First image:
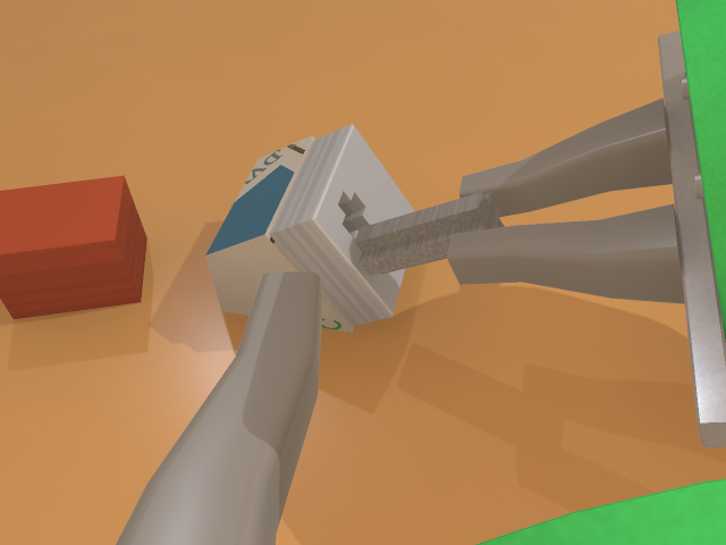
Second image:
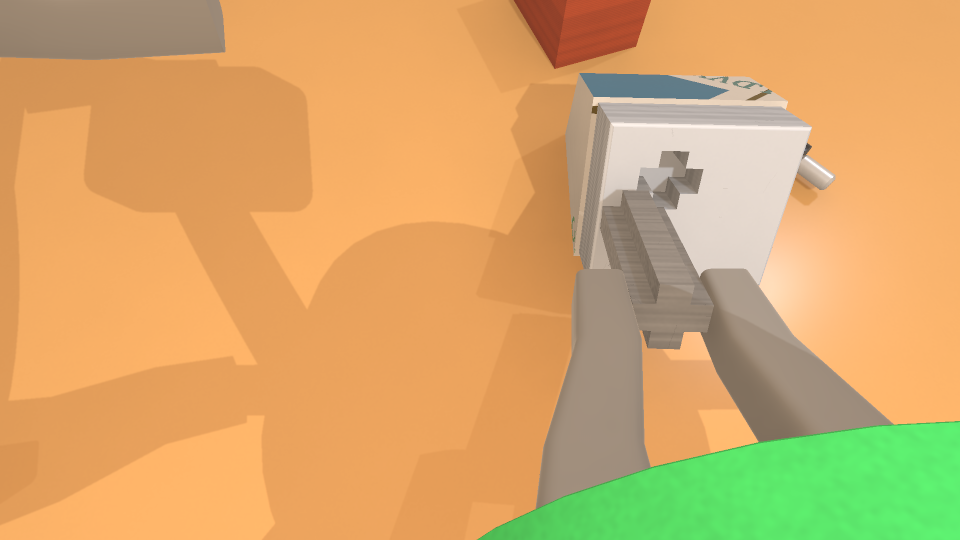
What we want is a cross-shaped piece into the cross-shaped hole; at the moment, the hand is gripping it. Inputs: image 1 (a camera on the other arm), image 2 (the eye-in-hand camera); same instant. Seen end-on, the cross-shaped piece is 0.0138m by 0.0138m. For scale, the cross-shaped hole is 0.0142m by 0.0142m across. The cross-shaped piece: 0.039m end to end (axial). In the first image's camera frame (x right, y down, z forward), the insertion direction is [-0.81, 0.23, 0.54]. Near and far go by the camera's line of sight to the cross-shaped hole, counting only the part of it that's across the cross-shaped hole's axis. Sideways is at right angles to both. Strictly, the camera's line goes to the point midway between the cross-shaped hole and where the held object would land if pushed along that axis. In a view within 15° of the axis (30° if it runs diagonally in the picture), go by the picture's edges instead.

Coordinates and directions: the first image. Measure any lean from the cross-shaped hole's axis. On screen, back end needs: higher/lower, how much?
Higher, 2°
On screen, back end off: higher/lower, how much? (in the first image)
Lower, 2°
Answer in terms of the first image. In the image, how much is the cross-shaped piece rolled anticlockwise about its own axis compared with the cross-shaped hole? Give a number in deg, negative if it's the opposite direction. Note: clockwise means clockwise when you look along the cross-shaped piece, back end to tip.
1
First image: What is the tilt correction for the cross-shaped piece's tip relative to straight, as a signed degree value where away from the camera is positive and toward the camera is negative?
-2°
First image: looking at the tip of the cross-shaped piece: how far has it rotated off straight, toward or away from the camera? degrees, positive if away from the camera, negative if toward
+2°
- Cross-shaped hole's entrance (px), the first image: [354, 215]
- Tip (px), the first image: [370, 251]
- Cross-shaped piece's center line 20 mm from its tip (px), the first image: [430, 235]
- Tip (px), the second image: [631, 217]
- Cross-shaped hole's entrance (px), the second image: [669, 181]
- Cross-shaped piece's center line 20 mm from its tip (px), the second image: [648, 262]
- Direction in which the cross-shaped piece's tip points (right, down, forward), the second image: [0.05, -0.53, 0.85]
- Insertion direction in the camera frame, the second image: [0.00, -0.53, 0.85]
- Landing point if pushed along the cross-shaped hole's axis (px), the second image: [629, 213]
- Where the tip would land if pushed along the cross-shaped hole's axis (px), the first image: [363, 253]
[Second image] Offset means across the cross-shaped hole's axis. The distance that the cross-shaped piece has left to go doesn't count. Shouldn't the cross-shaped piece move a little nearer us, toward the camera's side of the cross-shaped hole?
Yes
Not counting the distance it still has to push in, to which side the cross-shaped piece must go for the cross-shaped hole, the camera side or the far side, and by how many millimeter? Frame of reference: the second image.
To the camera side, 2 mm.
